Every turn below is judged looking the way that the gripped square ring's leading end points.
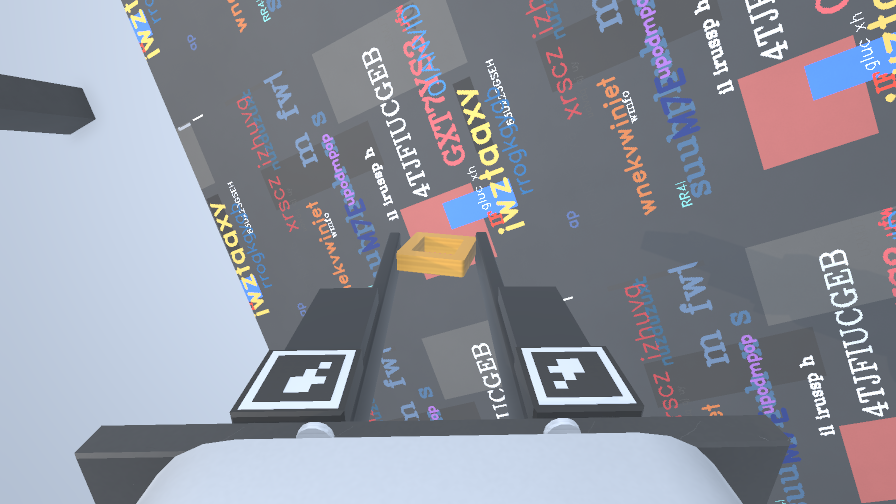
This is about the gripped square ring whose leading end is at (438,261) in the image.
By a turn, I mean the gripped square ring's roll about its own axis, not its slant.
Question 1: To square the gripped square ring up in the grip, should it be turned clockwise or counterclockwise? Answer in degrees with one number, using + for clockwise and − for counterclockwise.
-15.8
